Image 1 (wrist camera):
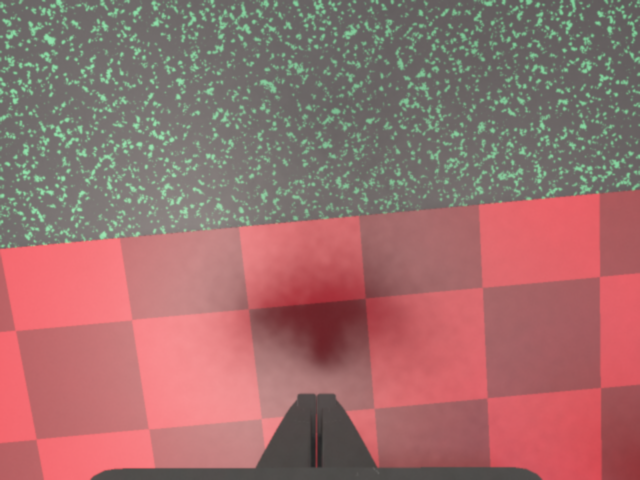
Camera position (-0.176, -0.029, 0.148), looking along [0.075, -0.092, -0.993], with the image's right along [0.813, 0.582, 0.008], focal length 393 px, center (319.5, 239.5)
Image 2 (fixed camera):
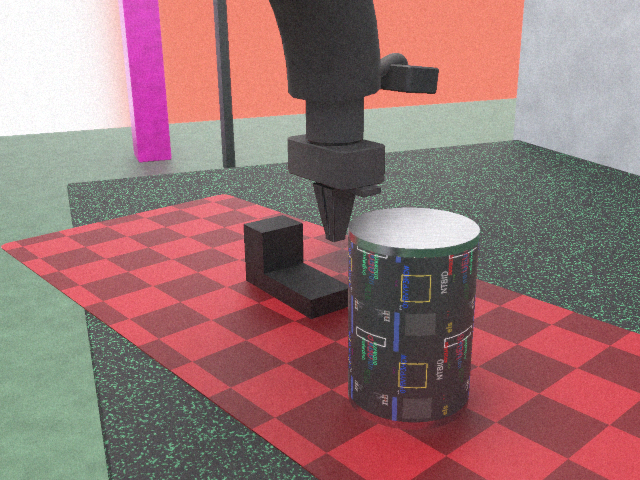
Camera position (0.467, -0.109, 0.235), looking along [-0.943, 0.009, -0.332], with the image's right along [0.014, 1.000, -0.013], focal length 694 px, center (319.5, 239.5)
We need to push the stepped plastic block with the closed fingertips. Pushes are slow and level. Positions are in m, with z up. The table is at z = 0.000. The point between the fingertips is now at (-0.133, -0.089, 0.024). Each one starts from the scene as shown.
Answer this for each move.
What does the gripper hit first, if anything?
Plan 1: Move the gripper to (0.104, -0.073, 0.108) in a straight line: The can
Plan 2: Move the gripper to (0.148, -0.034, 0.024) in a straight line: The can
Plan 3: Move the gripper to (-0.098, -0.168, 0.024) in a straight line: The stepped plastic block
